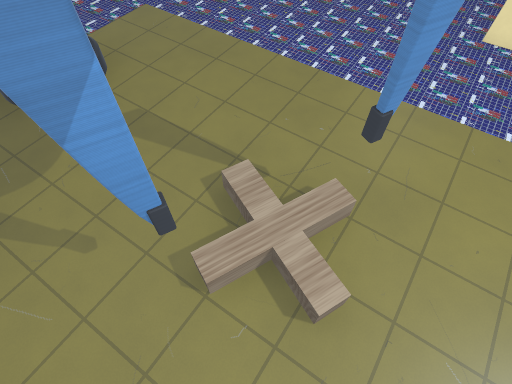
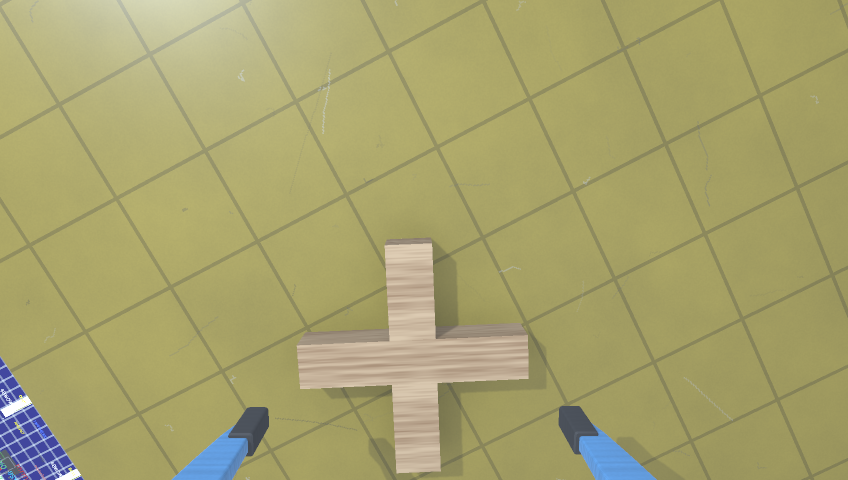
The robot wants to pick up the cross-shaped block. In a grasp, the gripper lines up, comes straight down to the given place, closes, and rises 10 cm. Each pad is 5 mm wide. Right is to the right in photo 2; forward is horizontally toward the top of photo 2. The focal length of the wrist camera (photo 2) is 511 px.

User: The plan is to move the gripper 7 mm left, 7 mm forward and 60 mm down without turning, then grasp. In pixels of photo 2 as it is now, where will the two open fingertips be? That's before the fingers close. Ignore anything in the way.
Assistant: (290, 340) and (508, 340)

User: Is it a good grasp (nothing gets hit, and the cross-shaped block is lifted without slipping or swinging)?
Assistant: No

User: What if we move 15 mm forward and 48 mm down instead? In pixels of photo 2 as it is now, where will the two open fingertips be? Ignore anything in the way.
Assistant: (298, 332) and (529, 332)

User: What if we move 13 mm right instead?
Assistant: (307, 416) and (595, 415)

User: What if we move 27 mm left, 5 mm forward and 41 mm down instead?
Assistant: (232, 359) and (469, 358)

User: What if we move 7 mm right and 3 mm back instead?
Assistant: (289, 425) and (577, 423)

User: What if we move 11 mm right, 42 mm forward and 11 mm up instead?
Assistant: (289, 308) and (607, 308)

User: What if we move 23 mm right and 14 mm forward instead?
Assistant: (333, 377) and (624, 377)
